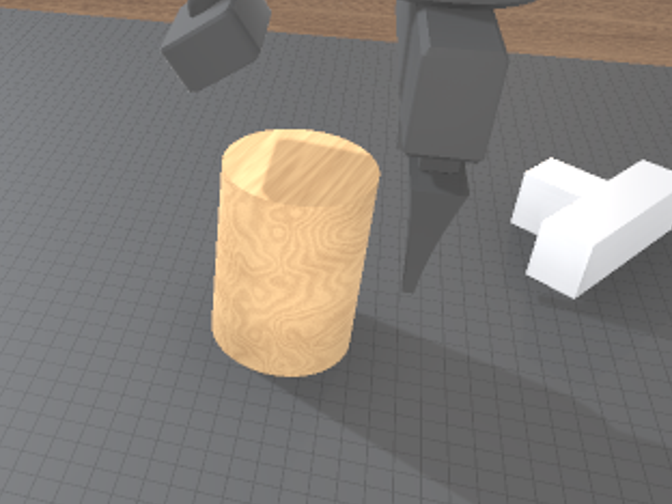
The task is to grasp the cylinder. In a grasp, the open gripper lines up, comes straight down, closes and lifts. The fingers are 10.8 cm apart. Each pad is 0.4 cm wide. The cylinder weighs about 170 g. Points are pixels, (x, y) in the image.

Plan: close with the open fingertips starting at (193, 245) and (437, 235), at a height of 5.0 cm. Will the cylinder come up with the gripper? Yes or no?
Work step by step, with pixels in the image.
Way in: clear.
The fingers overlap it by 3.9 cm from their tips.
Width at the pads: 6.3 cm
Once gripped, the pads press on it head-on.
Weight: about 170 g
Center of mass: (289, 251), 0.3 cm horizontally from the middle of where it's gripped
The pads can hold that.
Answer: Yes
